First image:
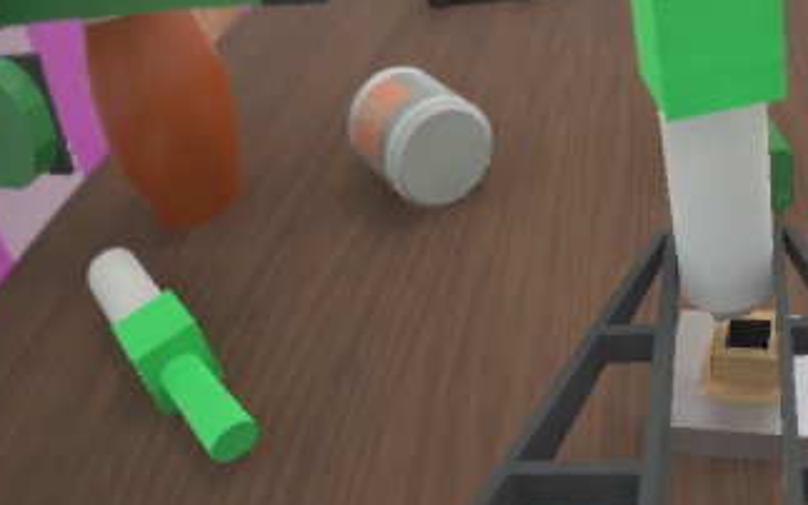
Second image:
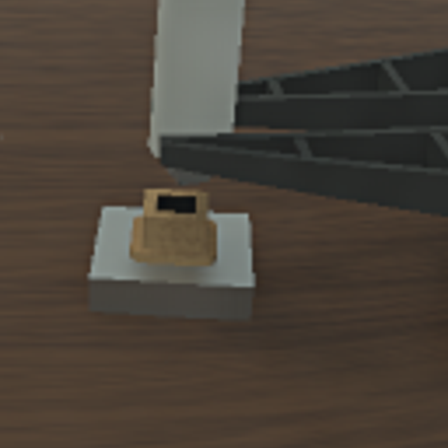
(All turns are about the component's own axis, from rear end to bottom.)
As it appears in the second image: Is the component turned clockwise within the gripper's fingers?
No
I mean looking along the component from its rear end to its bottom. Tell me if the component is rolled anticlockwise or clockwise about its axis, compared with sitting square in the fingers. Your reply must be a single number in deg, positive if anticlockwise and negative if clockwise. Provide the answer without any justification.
17
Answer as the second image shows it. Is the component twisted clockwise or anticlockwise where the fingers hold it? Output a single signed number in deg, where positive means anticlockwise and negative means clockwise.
17
